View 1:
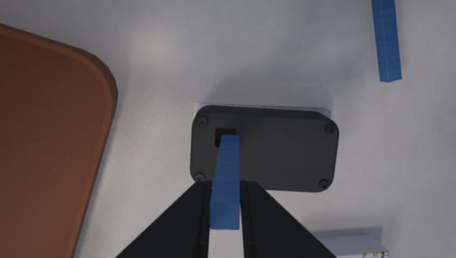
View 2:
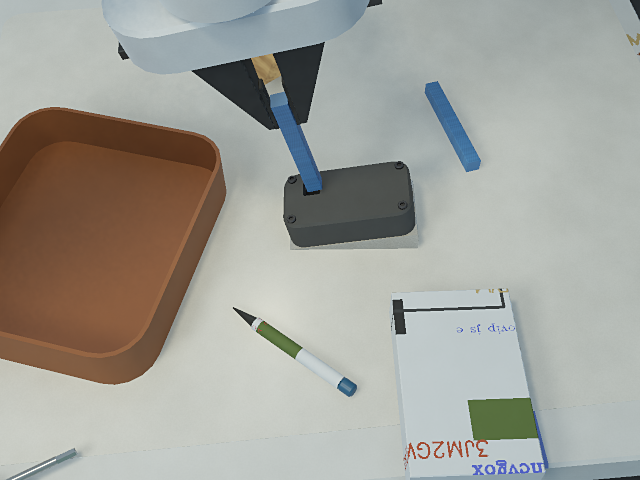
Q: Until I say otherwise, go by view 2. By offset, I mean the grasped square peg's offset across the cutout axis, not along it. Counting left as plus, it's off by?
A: -2.3 mm

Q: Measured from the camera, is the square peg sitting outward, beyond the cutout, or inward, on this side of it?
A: Inward

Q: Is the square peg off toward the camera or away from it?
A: toward

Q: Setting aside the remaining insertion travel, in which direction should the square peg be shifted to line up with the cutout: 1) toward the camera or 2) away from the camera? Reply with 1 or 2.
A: 2

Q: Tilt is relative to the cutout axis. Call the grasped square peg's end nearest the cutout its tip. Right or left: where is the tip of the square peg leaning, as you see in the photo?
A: right

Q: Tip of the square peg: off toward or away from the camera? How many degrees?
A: Away, 2.4°

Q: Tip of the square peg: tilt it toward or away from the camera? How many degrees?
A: Toward, 2.4°
